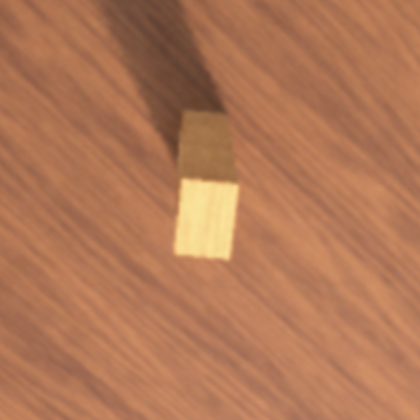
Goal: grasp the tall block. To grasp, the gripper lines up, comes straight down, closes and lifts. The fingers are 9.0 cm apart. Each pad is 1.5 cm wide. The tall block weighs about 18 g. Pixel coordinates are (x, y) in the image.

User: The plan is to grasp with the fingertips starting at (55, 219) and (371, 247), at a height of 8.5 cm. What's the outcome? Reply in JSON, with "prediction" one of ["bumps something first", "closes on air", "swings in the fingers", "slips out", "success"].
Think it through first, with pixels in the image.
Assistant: Way in: clear.
Between the pads: nothing. They close 0.8 cm short of it.
Answer: {"prediction": "closes on air"}
